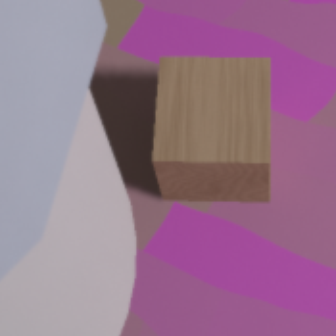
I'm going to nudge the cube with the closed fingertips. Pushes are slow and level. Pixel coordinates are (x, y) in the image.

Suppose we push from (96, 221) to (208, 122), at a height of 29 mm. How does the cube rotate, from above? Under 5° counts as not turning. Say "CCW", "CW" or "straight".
straight
